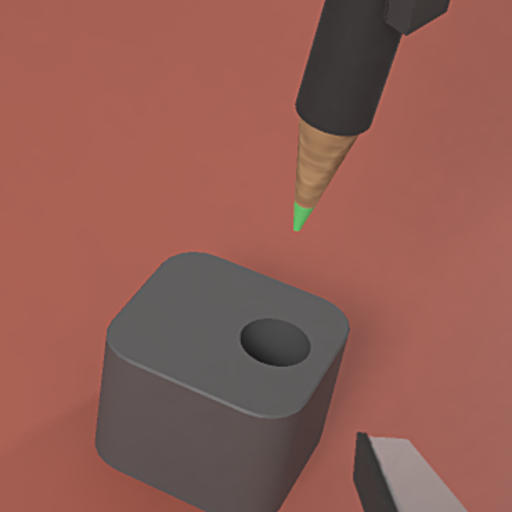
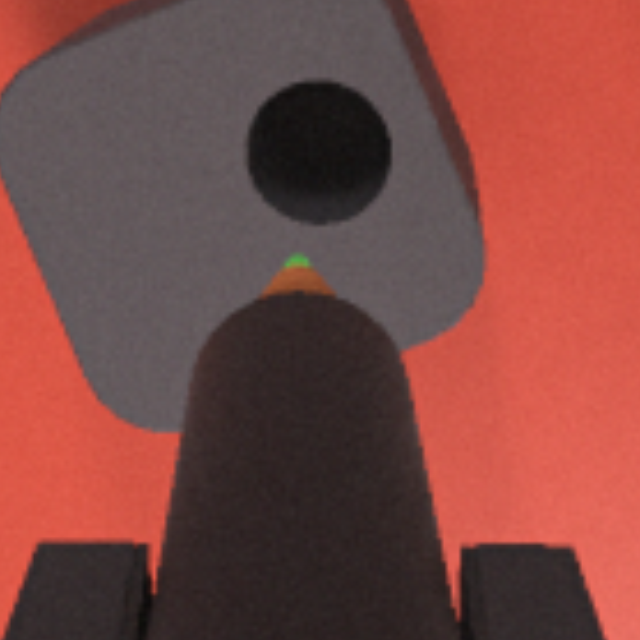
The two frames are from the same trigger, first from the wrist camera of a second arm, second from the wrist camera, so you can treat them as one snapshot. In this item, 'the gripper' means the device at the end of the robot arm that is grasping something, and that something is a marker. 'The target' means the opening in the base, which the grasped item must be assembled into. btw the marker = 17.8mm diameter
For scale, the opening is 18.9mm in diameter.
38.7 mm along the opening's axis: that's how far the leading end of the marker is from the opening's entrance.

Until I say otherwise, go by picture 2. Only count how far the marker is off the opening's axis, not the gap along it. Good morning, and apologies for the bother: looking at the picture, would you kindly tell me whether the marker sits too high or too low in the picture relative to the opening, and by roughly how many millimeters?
Too low, by 2.1 mm

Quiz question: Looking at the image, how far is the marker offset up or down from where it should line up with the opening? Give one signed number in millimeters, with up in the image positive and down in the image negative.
-2.1 mm

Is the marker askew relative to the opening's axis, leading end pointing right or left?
left

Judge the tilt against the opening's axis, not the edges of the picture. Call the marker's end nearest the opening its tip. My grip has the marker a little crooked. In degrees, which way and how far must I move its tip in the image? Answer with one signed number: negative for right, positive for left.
-5°
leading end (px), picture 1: (296, 228)
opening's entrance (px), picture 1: (275, 342)
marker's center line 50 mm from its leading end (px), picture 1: (351, 56)
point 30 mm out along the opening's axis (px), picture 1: (294, 252)
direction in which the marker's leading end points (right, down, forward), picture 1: [-0.15, 0.73, 0.67]
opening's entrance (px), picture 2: (318, 152)
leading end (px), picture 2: (297, 263)
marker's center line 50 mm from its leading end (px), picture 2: (300, 486)
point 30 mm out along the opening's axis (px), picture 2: (299, 218)
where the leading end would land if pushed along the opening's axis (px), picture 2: (322, 168)
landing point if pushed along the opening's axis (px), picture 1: (271, 346)

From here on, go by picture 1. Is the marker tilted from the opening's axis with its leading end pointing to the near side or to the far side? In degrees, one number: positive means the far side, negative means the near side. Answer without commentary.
3
